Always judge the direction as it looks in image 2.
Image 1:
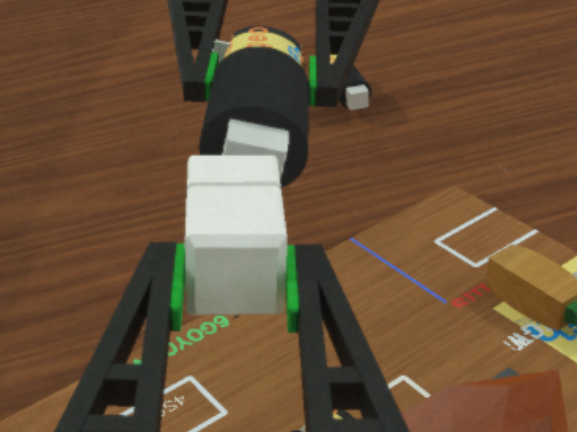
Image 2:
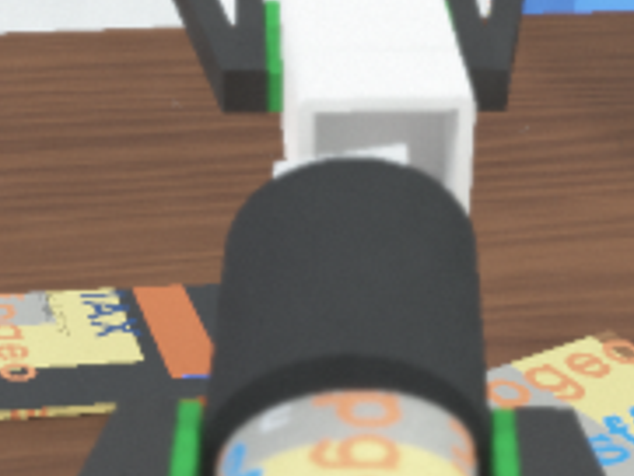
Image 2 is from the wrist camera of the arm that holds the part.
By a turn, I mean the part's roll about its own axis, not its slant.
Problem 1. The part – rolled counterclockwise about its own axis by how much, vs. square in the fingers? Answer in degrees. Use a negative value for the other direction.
10.4

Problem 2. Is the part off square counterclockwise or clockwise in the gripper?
counterclockwise
